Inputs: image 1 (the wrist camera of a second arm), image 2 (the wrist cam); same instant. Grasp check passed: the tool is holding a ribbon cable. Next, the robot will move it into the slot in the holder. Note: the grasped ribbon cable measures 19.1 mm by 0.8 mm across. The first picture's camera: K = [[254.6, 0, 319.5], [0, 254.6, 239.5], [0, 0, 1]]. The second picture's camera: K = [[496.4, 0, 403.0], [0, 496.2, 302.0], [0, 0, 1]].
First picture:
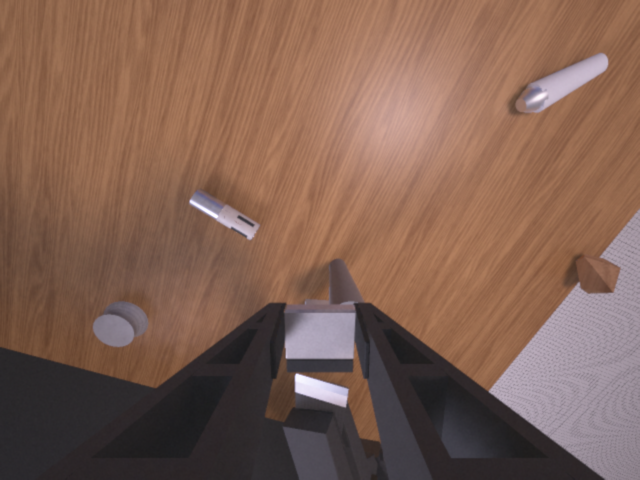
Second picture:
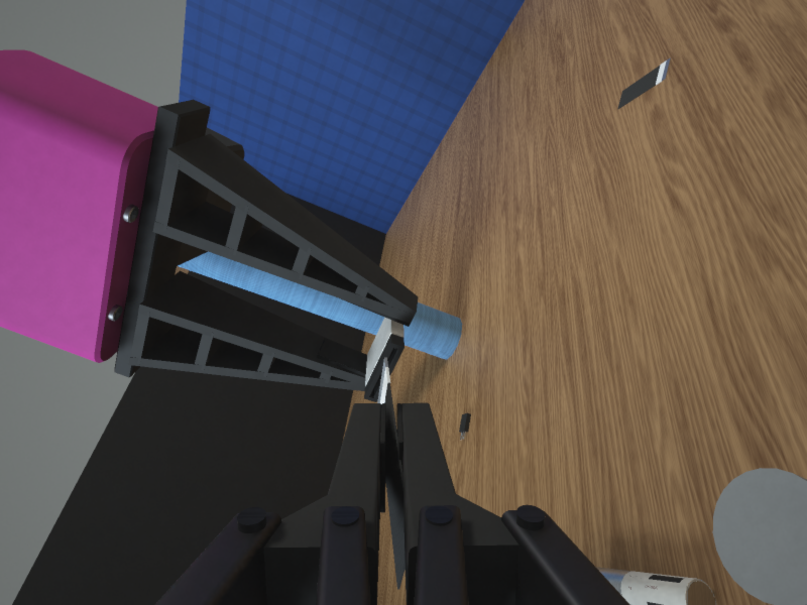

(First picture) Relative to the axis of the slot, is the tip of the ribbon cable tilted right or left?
Right
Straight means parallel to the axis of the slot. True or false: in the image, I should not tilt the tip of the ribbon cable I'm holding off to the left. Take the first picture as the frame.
False
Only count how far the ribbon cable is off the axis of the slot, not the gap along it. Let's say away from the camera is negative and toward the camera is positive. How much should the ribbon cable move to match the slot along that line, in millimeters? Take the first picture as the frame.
-0.7 mm
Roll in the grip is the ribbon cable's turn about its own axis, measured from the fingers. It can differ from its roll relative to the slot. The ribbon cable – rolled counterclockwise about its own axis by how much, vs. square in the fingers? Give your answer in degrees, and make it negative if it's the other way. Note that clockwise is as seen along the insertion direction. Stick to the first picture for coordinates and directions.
-7
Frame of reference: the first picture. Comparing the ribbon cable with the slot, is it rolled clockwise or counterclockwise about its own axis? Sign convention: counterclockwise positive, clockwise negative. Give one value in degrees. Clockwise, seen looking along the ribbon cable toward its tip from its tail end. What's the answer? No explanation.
15
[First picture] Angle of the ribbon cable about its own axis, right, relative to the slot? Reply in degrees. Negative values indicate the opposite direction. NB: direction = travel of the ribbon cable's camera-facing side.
-15
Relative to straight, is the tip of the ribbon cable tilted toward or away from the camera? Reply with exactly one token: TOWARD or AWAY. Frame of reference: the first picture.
TOWARD
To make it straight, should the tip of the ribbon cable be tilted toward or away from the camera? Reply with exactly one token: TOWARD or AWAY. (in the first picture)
AWAY
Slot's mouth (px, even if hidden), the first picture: (320, 367)
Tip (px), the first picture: (321, 380)
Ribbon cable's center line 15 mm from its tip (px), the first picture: (319, 407)
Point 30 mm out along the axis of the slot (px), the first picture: (320, 430)
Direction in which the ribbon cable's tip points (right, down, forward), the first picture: [0.05, -0.91, -0.42]
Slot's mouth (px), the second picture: (383, 373)
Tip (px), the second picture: (381, 382)
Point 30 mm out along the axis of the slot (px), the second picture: (381, 448)
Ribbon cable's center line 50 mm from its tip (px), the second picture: (402, 549)
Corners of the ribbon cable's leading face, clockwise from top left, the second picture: (384, 357), (387, 357), (379, 404), (377, 404)
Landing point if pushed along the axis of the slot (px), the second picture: (382, 371)
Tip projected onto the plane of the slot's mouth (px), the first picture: (321, 368)
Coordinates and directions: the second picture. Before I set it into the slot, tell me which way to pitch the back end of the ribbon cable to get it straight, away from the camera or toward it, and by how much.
Toward the camera by 5°
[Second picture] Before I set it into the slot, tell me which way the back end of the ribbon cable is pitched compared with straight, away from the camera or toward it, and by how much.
Away from the camera by 5°
